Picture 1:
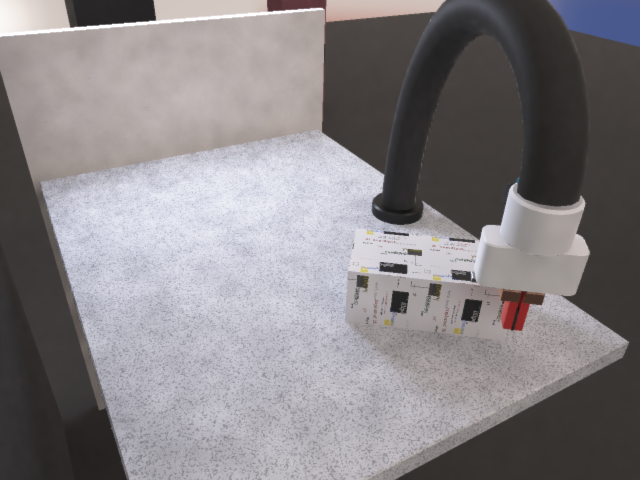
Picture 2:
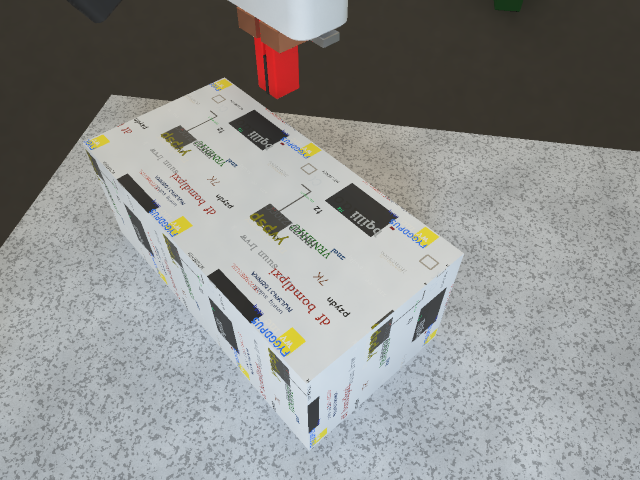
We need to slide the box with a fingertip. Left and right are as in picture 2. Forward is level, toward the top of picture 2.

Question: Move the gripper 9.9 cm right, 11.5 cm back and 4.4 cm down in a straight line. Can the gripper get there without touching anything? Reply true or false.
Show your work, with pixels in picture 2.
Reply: Path of the gripper's tip: (279, 88) to (424, 249)
Height above the table: 6.0 cm to 1.6 cm
Nothing is in the way.
Answer: true
